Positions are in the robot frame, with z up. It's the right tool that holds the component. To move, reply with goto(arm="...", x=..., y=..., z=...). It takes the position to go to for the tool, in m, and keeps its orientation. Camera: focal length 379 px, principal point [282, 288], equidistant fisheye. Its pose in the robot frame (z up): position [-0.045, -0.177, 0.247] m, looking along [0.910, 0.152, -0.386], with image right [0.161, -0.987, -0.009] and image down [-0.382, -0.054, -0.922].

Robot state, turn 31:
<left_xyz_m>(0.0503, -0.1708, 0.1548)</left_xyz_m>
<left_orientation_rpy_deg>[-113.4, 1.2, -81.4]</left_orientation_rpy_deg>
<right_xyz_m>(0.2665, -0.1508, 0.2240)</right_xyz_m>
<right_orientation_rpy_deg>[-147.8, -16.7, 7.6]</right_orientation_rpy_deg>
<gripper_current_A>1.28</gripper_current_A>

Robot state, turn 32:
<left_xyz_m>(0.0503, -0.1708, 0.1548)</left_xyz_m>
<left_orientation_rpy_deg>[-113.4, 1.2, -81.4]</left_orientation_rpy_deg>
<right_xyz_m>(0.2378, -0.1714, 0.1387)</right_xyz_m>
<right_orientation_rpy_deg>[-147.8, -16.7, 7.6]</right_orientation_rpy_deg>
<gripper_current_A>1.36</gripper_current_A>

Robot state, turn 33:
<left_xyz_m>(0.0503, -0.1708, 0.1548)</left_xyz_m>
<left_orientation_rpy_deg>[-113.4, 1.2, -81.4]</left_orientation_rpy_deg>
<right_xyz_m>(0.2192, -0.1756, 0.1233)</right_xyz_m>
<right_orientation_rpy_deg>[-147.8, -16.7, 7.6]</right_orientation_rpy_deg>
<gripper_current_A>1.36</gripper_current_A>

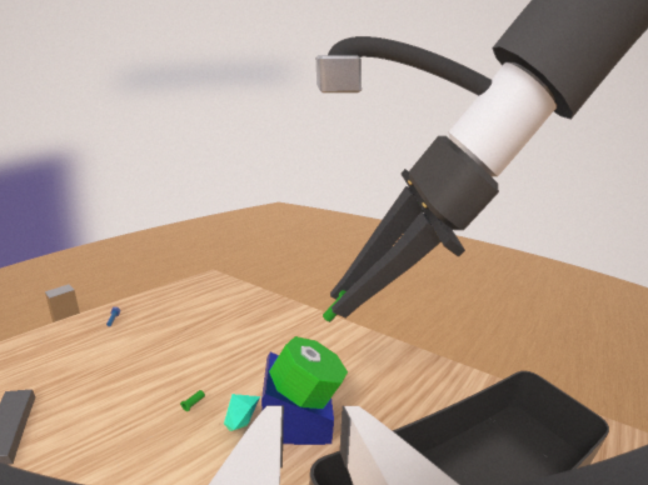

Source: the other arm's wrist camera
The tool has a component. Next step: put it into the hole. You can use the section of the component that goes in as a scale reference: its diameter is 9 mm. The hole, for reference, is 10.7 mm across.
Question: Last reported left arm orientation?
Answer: [-113.4, 1.2, -81.4]
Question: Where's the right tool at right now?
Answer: (0.2192, -0.1756, 0.1233)
